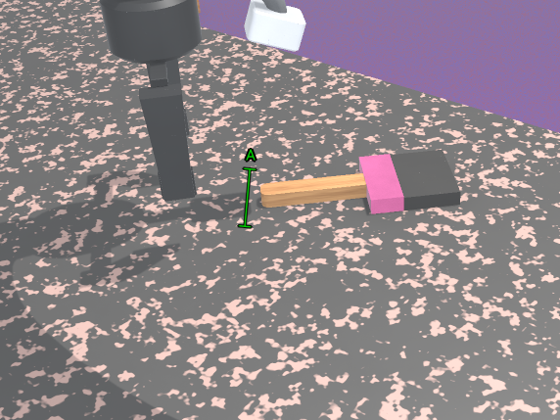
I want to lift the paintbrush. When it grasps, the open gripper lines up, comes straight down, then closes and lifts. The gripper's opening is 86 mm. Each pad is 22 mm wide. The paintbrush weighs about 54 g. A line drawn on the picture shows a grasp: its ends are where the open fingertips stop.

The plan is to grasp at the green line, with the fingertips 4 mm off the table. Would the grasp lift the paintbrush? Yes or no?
No
